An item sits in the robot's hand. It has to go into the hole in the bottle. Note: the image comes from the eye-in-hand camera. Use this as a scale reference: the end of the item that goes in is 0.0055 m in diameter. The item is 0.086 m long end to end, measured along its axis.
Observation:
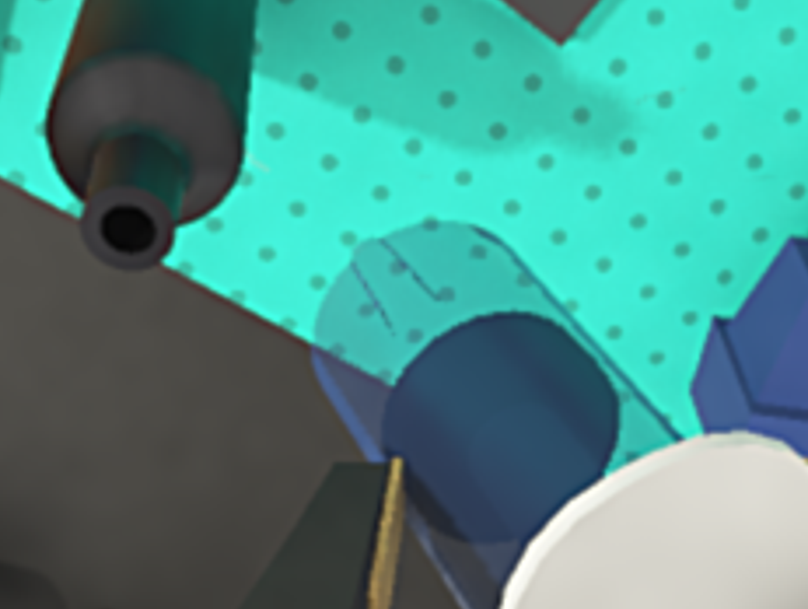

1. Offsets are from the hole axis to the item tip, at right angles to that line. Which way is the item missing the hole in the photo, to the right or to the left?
It's missing it to the right.

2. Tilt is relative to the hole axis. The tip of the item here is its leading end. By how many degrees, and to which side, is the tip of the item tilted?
18° to the left

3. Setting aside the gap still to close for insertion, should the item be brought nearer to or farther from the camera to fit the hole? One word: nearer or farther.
farther

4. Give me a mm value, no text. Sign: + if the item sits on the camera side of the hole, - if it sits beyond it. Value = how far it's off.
6.3
